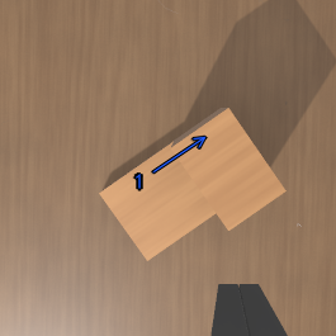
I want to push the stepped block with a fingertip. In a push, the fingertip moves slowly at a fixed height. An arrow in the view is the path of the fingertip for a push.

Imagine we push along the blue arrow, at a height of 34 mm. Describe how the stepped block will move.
It slides, and turns clockwise by about 25° (seen from above).
